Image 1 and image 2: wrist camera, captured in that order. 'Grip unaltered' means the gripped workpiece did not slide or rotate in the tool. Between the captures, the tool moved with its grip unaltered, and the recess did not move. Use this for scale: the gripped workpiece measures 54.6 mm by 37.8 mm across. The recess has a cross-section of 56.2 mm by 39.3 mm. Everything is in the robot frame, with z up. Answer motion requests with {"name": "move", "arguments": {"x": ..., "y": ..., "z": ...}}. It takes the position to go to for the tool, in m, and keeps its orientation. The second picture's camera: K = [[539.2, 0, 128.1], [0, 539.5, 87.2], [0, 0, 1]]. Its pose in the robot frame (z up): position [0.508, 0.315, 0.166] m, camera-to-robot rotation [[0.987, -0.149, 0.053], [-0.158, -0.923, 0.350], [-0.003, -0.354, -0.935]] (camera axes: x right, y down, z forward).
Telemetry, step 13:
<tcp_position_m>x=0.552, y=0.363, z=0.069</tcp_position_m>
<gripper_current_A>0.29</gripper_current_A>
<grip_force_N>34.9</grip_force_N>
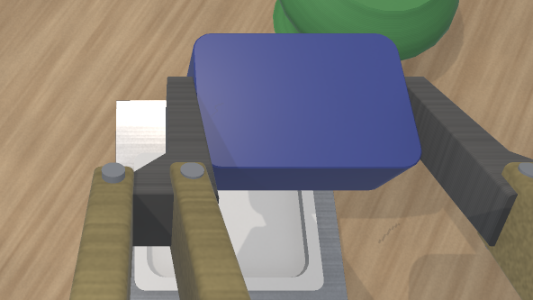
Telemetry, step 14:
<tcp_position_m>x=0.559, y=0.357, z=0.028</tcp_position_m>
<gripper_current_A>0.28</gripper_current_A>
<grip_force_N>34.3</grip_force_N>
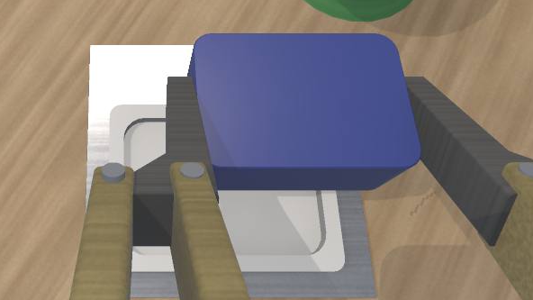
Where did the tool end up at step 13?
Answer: x=0.552, y=0.363, z=0.069
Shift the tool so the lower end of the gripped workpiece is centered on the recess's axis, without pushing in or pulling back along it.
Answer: {"name": "move", "arguments": {"x": 0.539, "y": 0.344, "z": 0.028}}
